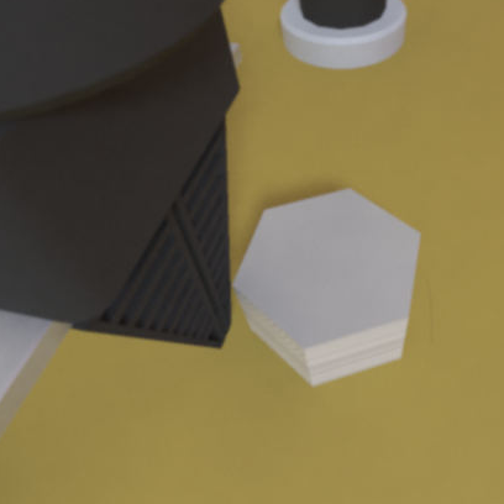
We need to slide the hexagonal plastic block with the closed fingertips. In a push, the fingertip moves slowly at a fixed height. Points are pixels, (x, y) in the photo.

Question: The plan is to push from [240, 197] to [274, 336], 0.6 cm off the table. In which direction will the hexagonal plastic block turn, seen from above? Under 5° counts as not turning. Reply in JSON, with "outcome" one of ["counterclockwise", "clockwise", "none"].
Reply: {"outcome": "counterclockwise"}
